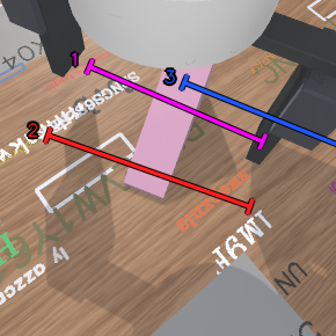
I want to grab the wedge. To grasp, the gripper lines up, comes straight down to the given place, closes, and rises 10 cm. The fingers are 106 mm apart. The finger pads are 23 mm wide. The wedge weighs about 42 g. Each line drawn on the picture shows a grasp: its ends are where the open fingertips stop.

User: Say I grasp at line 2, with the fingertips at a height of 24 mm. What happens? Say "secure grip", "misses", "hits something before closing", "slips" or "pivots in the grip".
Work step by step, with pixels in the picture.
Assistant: Open fingertips: [47, 135] and [249, 206]
Way in: clear.
Between the pads: nothing. They close 11 mm short of it.
Answer: misses
